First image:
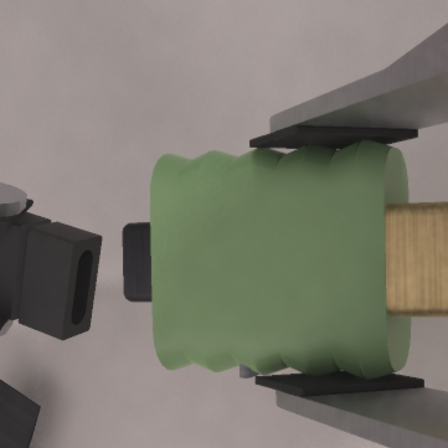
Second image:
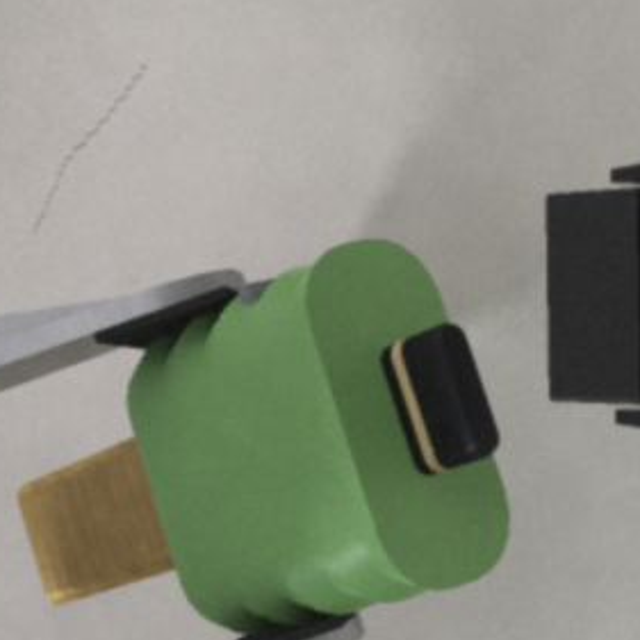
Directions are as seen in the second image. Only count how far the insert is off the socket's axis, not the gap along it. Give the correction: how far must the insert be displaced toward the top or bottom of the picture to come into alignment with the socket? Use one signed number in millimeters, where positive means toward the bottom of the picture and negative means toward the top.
-8.8 mm
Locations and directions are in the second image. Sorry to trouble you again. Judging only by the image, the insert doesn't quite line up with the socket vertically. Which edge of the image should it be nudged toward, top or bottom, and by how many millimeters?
Top, 8.8 mm
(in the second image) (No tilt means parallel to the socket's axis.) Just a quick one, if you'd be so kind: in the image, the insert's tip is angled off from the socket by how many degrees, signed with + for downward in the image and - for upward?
-15°
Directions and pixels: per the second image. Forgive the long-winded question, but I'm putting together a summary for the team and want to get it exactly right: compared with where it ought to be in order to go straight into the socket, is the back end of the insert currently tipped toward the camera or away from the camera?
Away
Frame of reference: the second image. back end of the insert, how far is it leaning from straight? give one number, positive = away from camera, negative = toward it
+6°
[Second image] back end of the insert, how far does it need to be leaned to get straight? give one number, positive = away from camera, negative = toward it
-6°
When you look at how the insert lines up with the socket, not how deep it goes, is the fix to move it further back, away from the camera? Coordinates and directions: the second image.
Yes
